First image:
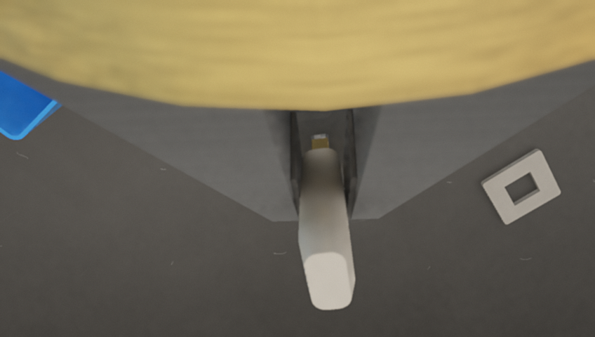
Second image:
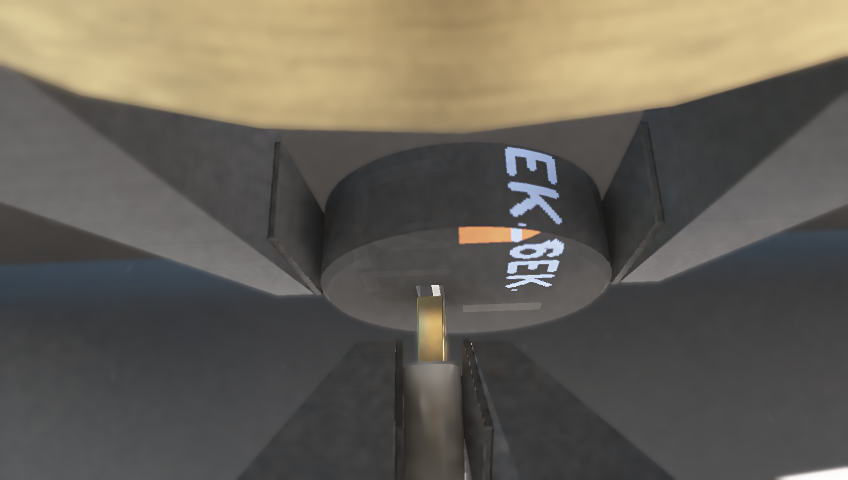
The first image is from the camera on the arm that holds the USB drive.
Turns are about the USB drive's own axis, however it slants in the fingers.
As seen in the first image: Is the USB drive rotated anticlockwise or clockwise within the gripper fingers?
Anticlockwise
